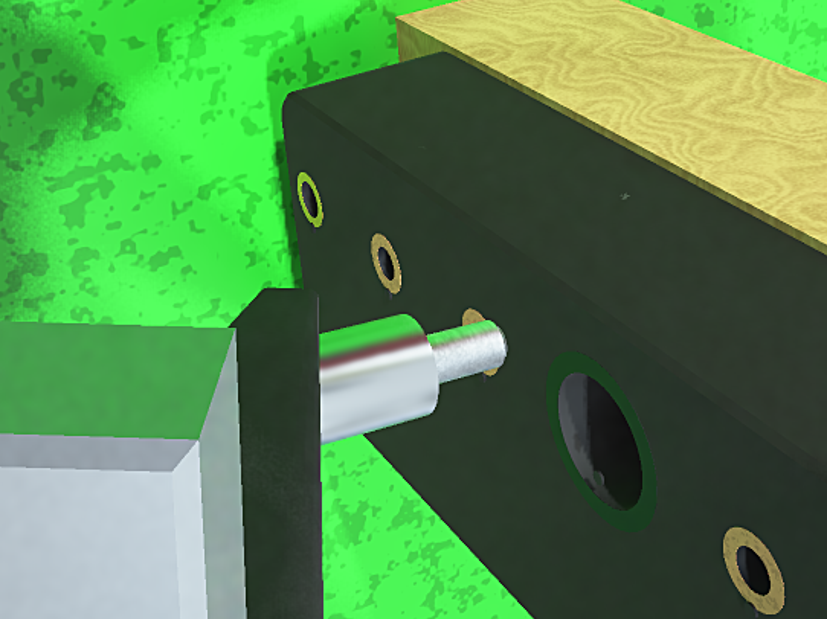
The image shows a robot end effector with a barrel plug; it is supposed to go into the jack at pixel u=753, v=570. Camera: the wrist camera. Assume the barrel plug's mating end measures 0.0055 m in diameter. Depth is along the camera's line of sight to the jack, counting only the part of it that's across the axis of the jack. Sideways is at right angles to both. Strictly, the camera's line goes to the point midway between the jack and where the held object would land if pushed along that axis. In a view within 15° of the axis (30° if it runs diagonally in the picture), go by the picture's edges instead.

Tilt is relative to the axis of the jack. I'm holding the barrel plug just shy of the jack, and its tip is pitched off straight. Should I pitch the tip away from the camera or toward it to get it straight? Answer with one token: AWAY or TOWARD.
TOWARD
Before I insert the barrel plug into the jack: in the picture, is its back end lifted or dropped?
Lifted
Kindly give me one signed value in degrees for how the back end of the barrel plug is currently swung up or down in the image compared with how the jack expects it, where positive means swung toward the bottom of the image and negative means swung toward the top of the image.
-5°
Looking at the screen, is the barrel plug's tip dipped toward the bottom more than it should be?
Yes
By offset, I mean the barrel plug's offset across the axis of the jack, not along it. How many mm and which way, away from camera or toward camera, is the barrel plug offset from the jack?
0.7 mm away from the camera.
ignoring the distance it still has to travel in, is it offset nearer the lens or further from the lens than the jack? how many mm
further from the lens, 0.7 mm
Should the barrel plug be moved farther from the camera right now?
No
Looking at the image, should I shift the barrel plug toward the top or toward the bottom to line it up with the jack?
Shift it toward the bottom of the image.
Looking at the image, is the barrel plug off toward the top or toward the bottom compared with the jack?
It's off toward the top of the image.
